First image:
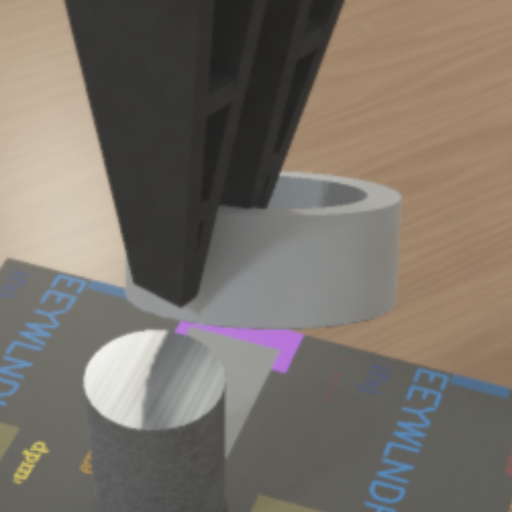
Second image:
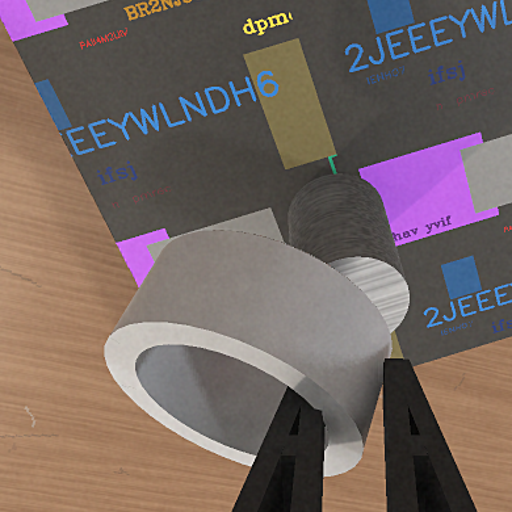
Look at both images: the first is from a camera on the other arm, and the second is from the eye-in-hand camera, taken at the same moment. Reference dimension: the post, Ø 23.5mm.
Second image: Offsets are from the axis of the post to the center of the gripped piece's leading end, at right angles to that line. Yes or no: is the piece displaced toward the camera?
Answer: Yes
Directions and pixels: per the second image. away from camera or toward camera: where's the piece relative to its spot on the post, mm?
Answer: toward camera, 11 mm
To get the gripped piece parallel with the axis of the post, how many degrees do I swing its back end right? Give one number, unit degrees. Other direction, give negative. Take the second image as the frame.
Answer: 25
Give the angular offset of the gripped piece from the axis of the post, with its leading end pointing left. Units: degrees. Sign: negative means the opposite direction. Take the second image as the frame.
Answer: -25
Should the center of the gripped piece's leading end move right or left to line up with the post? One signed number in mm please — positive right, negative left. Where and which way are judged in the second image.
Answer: 16
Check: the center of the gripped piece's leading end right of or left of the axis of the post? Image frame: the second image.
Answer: left
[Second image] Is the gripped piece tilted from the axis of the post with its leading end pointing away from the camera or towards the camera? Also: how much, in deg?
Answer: 16° towards
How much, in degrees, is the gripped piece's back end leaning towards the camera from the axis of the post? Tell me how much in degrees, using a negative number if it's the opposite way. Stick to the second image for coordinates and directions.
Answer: -16
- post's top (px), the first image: [155, 378]
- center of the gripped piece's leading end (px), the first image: [262, 297]
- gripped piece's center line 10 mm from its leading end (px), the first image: [263, 237]
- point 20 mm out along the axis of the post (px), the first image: [151, 290]
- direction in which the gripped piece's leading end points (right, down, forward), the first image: [-0.04, 0.96, 0.29]
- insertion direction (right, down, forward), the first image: [-0.07, 0.69, 0.72]
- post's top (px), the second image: [352, 304]
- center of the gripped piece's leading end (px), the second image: [271, 312]
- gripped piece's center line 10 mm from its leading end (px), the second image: [249, 362]
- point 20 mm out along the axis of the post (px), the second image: [366, 380]
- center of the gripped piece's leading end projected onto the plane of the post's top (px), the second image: [269, 269]
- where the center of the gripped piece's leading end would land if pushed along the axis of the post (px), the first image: [260, 349]
